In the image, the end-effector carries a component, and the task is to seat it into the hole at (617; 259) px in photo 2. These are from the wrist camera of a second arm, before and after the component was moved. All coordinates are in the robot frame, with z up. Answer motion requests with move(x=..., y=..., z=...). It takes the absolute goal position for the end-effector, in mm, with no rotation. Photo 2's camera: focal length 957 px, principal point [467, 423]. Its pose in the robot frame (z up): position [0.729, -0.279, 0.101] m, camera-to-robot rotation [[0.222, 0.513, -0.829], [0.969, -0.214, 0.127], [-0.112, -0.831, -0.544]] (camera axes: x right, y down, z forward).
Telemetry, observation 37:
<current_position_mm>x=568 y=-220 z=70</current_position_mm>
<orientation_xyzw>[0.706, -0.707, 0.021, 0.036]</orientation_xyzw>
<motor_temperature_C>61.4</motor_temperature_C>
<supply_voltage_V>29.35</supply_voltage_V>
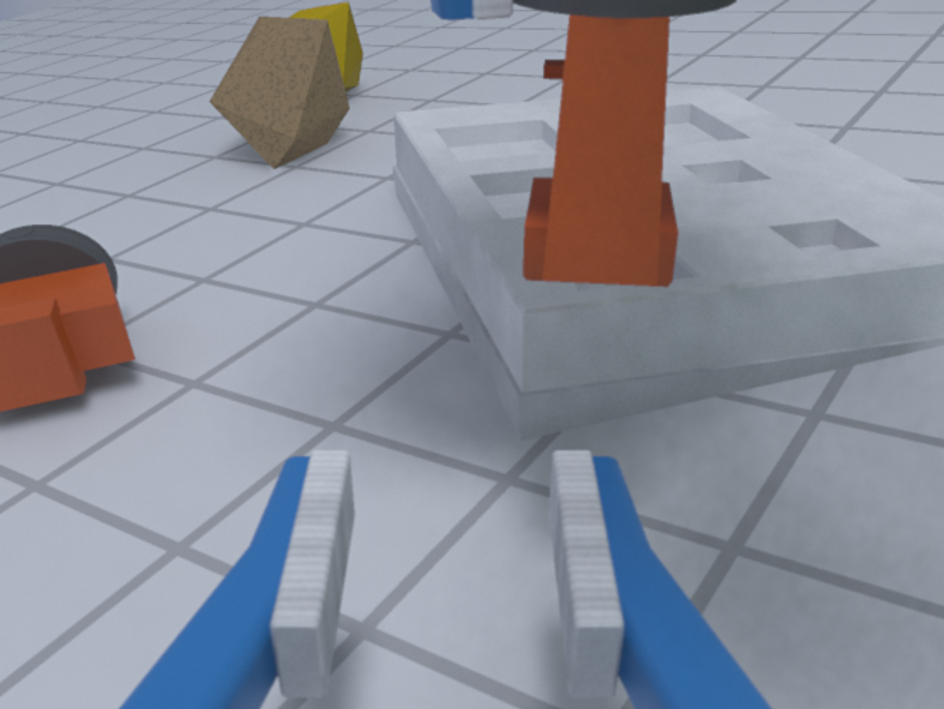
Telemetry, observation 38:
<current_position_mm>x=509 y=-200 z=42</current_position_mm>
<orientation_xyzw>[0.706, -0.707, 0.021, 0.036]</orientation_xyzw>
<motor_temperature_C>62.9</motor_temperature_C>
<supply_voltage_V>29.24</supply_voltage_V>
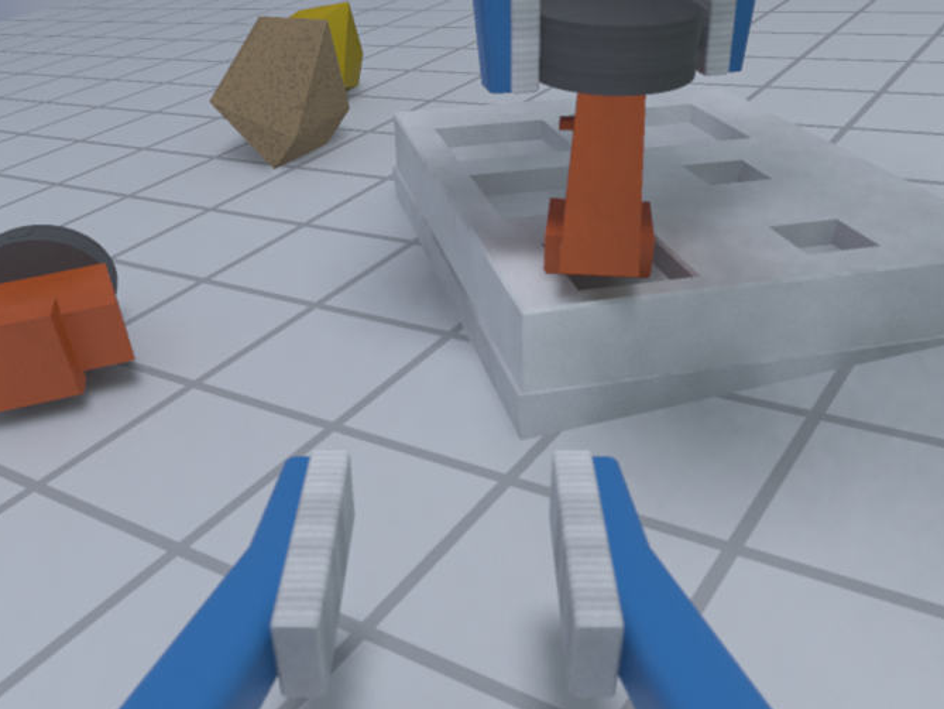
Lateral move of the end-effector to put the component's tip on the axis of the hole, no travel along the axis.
move(x=511, y=-195, z=42)
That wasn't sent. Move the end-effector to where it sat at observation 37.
move(x=568, y=-220, z=70)
